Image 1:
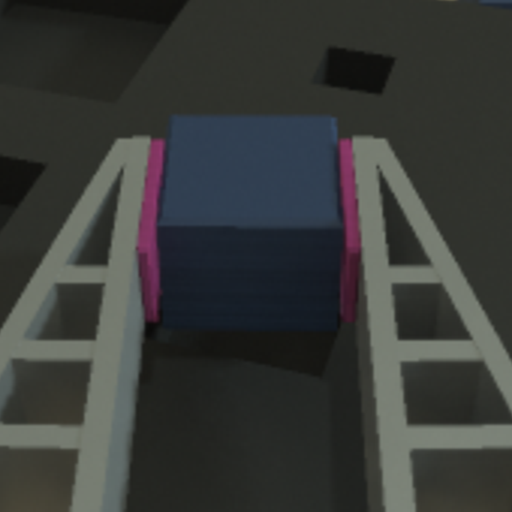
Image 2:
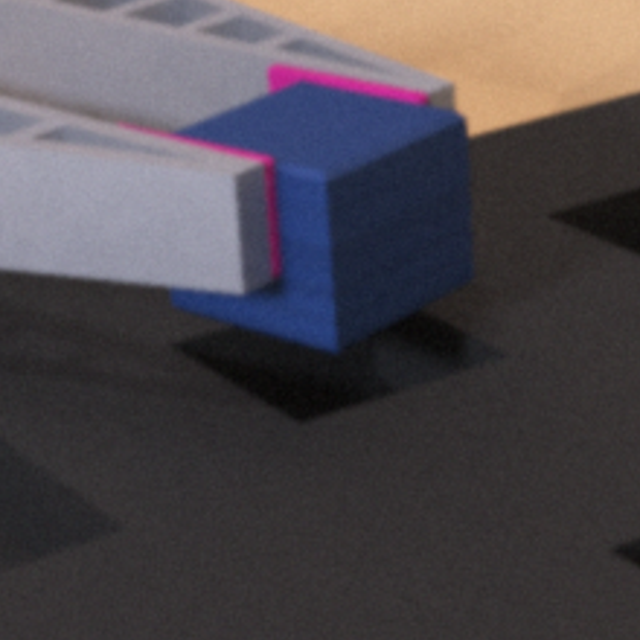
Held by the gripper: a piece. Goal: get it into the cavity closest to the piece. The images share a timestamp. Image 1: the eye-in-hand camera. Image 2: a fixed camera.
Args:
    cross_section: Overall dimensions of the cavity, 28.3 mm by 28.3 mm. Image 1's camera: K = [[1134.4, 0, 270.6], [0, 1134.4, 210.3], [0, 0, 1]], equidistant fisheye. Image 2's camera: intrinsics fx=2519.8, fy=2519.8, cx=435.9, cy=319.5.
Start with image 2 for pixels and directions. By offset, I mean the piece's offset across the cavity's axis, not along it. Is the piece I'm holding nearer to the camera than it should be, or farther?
It's farther than it should be.
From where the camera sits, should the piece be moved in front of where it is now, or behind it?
in front
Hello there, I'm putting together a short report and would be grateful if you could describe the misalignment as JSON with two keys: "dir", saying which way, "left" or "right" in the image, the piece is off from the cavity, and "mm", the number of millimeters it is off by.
{"dir": "left", "mm": 1.2}
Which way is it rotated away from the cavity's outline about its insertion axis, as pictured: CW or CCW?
CCW
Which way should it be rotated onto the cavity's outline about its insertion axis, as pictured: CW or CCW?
CW
